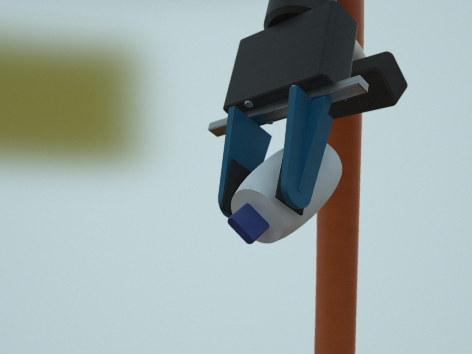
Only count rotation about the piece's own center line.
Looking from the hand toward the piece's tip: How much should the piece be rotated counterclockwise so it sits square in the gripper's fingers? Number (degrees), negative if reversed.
27.5
